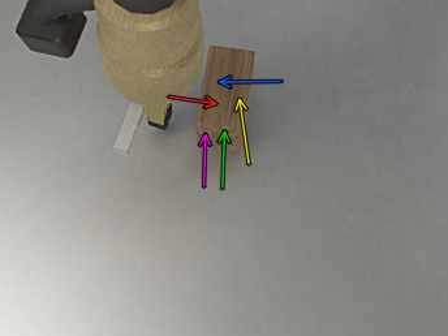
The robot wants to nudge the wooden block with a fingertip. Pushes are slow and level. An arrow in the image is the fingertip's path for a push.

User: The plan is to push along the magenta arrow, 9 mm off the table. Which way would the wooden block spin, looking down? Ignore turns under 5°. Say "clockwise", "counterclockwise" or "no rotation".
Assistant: clockwise
